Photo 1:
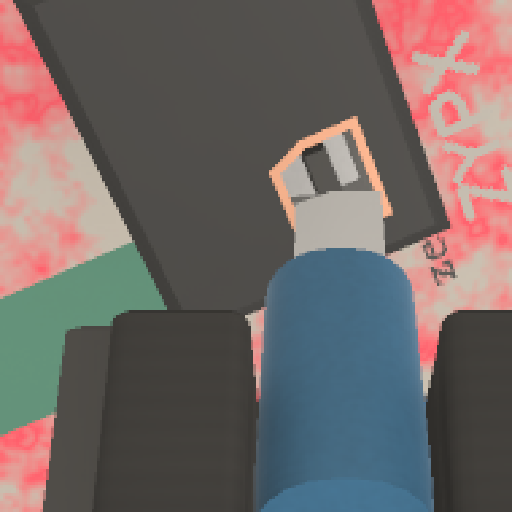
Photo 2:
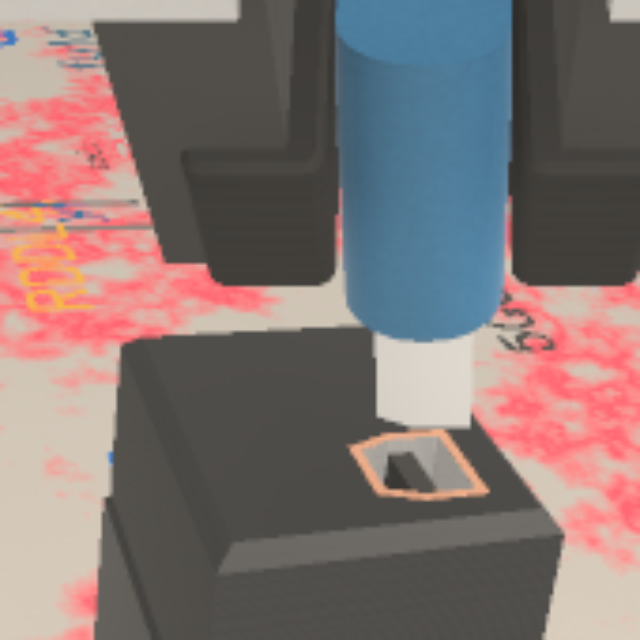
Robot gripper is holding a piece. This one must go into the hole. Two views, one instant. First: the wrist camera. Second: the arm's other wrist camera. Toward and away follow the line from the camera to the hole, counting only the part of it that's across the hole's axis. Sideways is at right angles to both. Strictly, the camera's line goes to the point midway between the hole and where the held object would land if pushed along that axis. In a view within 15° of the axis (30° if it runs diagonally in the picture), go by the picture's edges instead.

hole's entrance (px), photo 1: [328, 185]
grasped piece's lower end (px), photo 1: [337, 229]
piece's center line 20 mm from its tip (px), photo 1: [340, 381]
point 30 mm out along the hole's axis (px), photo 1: [391, 294]
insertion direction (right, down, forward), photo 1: [-0.10, -0.42, 0.90]
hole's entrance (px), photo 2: [415, 465]
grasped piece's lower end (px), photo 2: [423, 392]
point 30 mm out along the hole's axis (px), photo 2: [468, 125]
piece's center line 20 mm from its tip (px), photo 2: [423, 198]
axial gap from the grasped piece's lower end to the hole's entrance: 7.9 mm
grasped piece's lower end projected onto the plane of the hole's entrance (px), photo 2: [410, 477]
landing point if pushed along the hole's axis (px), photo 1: [324, 205]
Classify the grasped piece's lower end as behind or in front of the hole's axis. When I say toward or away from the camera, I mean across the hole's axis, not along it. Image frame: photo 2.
in front
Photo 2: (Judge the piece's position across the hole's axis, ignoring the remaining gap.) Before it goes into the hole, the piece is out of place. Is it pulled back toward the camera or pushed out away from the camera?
Pulled back
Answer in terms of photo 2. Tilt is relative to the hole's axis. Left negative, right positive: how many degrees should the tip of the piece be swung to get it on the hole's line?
-6°
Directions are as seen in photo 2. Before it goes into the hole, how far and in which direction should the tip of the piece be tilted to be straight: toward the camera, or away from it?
18° toward the camera
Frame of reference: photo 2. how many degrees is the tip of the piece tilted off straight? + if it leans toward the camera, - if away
-18°
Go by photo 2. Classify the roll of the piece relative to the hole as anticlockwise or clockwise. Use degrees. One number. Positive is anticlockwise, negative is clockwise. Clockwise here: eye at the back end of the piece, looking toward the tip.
-20
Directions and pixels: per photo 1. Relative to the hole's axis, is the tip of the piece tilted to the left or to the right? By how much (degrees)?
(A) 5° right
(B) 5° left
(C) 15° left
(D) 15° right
D
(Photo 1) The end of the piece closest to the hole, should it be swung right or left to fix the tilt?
It should be swung left.
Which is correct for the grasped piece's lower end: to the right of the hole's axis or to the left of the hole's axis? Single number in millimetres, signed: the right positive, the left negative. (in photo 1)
-1.2
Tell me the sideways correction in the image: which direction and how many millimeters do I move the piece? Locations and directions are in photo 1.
Right, 1.2 mm
